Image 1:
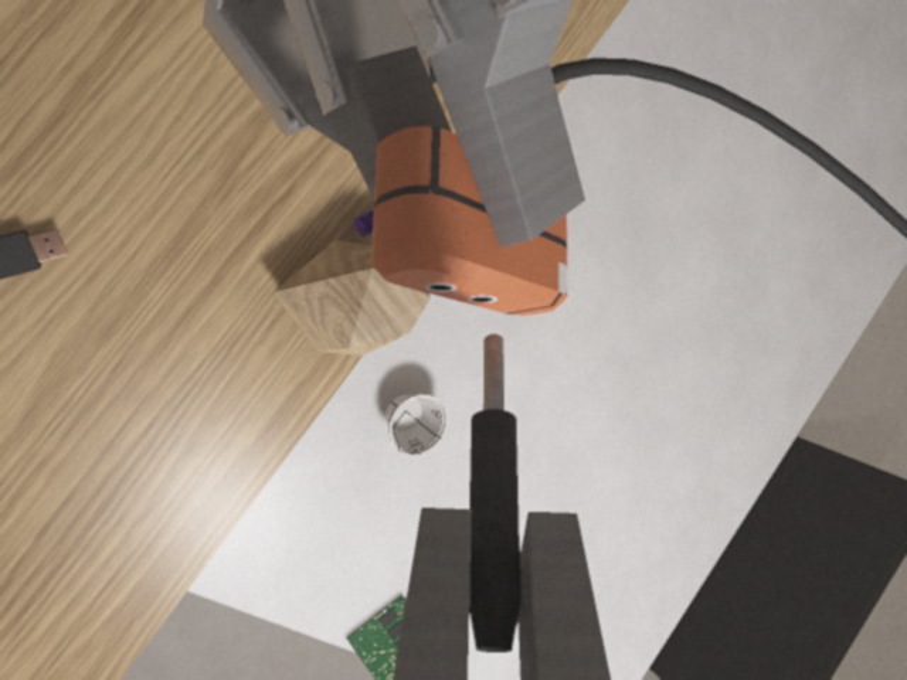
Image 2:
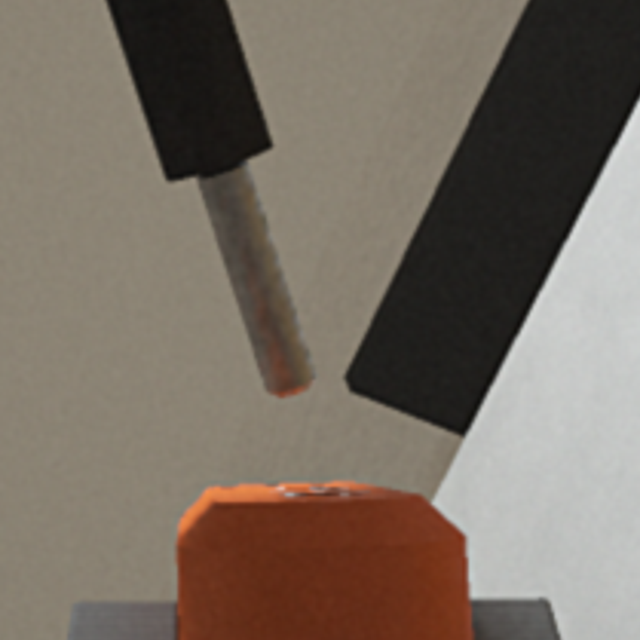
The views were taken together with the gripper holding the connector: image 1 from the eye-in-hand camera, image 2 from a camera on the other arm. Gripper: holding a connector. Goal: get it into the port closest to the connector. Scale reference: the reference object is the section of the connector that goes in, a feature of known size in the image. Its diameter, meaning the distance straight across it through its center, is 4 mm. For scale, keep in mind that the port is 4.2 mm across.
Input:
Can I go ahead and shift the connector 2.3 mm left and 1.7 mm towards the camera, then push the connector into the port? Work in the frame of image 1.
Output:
Not yet. Swing the connector's back end 24° away from the camera, pivoting on its tip. Then make that move, and guide it straight in.
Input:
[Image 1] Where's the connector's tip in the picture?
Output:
x=493, y=337
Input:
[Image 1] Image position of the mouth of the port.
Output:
x=482, y=299
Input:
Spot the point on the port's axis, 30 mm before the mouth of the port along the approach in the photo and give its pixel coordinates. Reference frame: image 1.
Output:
x=479, y=454
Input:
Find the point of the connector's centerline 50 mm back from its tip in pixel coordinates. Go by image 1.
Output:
x=494, y=608
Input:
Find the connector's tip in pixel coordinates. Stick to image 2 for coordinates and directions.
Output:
x=293, y=389
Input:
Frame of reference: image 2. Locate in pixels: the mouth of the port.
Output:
x=309, y=489
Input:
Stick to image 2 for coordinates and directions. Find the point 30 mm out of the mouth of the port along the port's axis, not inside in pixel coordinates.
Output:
x=291, y=86
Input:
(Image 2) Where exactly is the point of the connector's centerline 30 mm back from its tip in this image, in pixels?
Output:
x=168, y=5
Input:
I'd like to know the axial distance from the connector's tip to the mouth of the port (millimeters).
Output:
7.3 mm
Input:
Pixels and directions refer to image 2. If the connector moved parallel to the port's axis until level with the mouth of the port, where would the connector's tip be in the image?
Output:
x=297, y=488
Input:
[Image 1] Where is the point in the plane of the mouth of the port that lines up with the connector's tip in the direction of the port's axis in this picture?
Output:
x=494, y=301
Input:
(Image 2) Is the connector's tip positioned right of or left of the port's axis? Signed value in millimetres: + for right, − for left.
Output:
-0.8
